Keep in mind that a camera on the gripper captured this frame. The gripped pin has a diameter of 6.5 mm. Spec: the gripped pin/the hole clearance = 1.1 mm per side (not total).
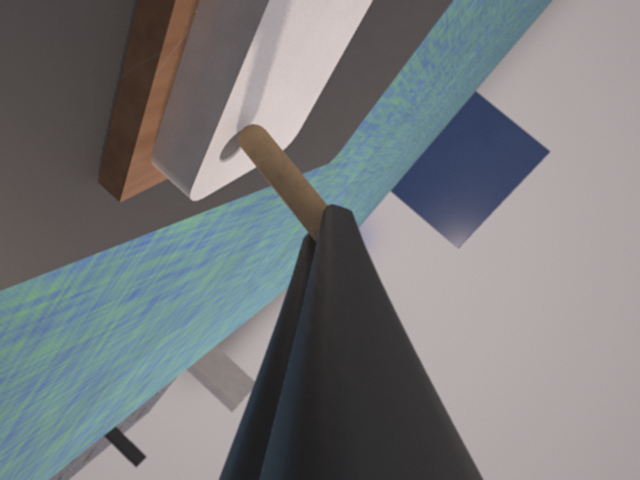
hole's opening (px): (234, 145)
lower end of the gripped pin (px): (245, 129)
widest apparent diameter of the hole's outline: 40 px
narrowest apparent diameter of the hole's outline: 14 px
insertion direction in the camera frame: [-0.75, -0.66, 0.09]
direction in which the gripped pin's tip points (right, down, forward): [-0.61, -0.76, 0.22]

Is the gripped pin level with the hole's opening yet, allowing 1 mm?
yes
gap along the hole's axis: 0.2 mm
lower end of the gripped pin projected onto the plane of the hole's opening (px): (244, 128)
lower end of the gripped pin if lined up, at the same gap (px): (235, 146)

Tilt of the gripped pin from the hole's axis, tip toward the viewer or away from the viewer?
away

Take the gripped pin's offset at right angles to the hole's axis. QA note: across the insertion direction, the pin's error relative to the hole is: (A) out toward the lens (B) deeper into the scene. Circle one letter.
A

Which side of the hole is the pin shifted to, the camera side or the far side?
The camera side, 2.2 mm.
